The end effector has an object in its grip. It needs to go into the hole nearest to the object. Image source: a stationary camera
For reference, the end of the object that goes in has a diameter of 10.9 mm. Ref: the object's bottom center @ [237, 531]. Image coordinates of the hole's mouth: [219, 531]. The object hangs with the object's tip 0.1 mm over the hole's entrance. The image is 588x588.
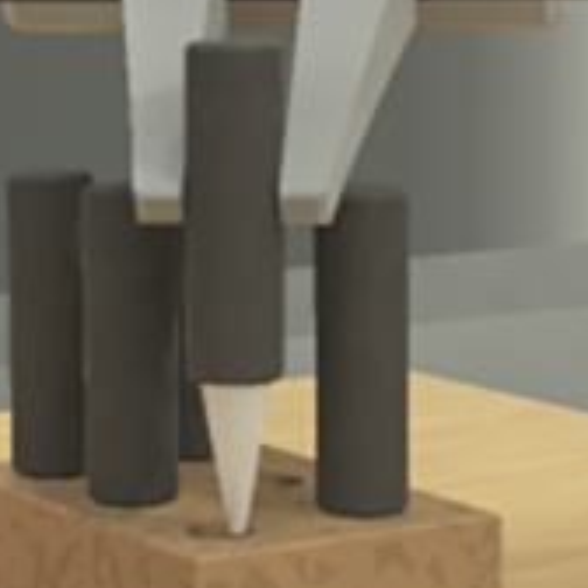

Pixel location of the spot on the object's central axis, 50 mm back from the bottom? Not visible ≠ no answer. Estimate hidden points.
[234, 209]
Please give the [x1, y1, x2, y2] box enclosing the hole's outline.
[182, 523, 256, 539]
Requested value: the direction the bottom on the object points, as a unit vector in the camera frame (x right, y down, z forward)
[0.01, 0.99, 0.13]
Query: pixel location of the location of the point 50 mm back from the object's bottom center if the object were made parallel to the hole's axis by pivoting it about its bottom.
[234, 209]
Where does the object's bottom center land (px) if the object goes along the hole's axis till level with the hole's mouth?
[237, 532]
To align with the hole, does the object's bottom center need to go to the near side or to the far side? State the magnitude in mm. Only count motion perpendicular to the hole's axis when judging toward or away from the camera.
Unclear from this view: somewhere between 1.0 mm to the near side and 10.0 mm to the far side. I'd look again from closer, or from another side.
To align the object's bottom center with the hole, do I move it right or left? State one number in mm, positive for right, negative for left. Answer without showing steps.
-2.8
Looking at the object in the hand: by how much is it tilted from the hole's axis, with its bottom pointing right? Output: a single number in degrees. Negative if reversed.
0
